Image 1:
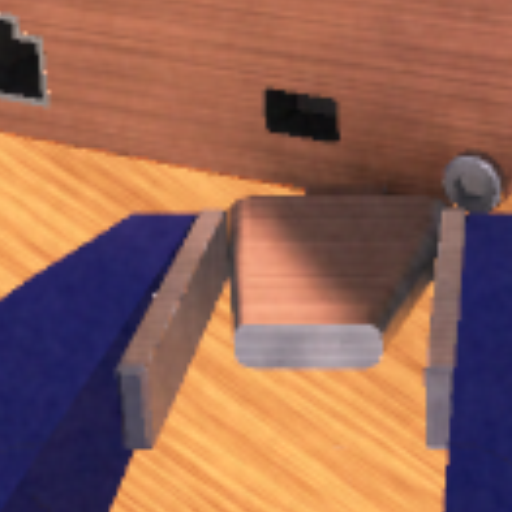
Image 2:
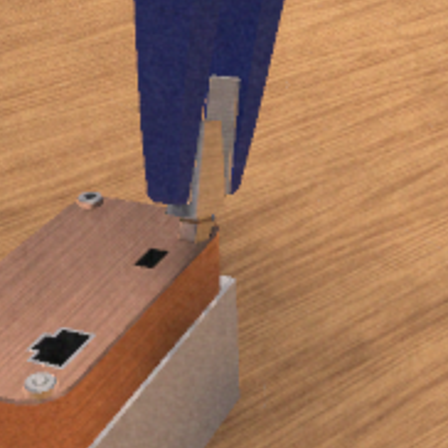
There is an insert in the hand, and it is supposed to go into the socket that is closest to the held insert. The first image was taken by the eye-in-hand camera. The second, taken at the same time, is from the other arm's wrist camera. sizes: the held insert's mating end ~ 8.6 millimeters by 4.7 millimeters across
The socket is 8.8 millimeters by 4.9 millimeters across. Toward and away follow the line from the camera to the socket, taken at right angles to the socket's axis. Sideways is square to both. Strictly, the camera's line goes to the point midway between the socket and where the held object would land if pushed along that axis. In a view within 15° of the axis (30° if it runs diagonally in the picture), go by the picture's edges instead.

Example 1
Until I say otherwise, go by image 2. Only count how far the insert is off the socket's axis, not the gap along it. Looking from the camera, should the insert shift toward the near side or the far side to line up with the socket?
Near side
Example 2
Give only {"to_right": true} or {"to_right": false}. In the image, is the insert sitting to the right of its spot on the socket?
{"to_right": true}
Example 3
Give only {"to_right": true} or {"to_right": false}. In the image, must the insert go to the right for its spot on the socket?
{"to_right": false}
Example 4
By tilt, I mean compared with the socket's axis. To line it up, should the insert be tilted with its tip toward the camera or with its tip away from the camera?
Tilt it 19° with its tip away from the camera.
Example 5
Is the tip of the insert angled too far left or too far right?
Too far left
